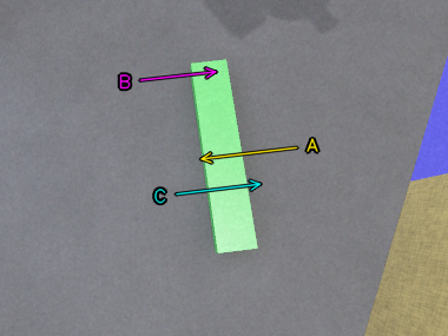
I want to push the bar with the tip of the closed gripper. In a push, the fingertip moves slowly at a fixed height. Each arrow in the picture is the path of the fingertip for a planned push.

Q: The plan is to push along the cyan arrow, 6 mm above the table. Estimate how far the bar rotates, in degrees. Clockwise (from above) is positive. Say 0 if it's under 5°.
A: -33
